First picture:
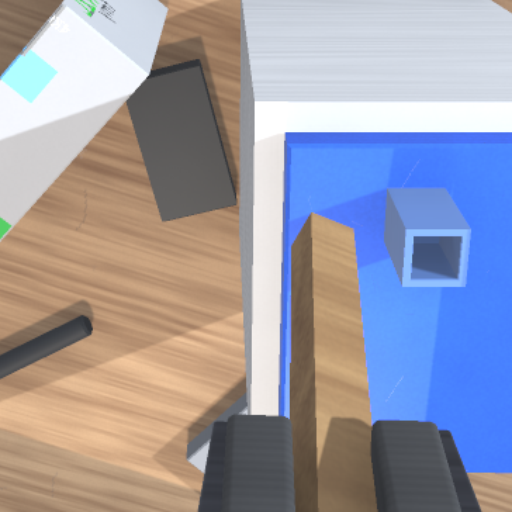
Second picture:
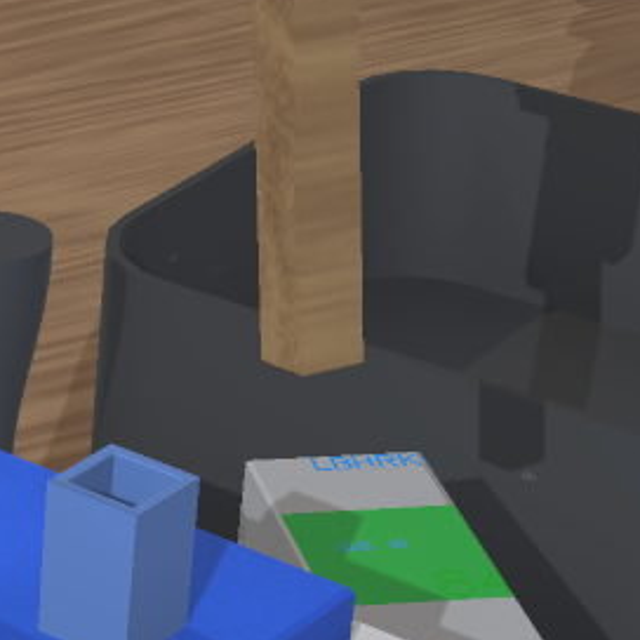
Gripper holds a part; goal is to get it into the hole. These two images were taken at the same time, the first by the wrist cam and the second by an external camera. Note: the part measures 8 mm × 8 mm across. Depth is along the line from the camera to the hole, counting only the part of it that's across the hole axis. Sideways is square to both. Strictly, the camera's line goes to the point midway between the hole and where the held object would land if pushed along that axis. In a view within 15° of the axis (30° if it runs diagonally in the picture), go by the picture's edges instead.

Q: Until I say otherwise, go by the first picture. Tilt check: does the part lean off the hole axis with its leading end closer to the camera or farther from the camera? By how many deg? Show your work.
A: Leading end at (322, 236)
50 mm back along its center line: (332, 483)
If it were straight, that would be at (369, 425)
The difference has a component of 49.9 px farther from the camera
At about 7.0 px/mm, that's 49.9 / 7.0 = 7.1 mm
Its rear end leans asin(7.1 / 50) = 8° that way, so its leading end points closer to the camera
=> closer, 8°

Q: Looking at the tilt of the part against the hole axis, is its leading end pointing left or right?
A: right

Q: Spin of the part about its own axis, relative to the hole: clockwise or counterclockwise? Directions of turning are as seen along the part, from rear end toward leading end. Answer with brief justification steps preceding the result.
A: Across its leading end, its midline runs from (301, 227) to (343, 244)
Matched to the hole, that would run from (298, 235) to (345, 237)
So it's rolled about 23° clockwise
=> clockwise

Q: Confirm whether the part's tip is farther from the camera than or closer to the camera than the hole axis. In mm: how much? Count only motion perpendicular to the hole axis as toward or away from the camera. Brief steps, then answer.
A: The first picture: leading end at (322, 236), hole at (436, 258)
The second picture: leading end at (312, 363), hole at (123, 479)
Let g be the gap along the axis, d the offset away from the first picture's camera, and s the offset to the right in the first picture
s ≈ -17.5 mm
In the first picture it looks -11.2 mm out along the axis: 0.51 g + 0.86 d + 0.09 s = -11.2
In the second picture it looks 14.2 mm out along the axis: 0.88 g + 0.1 d - 0.46 s = 14.2
Solving: g = 8.9 mm, d = -16.4 mm
=> closer, 16.4 mm

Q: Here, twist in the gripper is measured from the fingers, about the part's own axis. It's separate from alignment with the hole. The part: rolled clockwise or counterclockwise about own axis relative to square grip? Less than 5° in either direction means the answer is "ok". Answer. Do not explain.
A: clockwise

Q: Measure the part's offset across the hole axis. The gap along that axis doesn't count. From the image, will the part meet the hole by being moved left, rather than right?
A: No

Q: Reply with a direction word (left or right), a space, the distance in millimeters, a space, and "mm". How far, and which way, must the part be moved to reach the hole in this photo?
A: right 17.5 mm
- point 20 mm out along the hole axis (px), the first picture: (465, 315)
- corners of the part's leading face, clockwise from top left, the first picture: (311, 210), (353, 227), (332, 260), (291, 244)
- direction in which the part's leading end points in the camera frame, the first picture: [0.09, -0.47, 0.88]
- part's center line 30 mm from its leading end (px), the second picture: (306, 95)
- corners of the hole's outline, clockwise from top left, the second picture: (67, 480), (114, 452), (179, 477), (132, 506)
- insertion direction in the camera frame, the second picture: [0.00, 0.86, 0.51]
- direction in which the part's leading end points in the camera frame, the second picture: [0.09, 0.94, 0.34]
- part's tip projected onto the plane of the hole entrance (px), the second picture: (304, 433)
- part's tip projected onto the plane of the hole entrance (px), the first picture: (316, 214)

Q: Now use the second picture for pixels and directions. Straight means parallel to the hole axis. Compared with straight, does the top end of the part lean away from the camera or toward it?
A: away

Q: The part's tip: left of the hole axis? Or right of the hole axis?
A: right
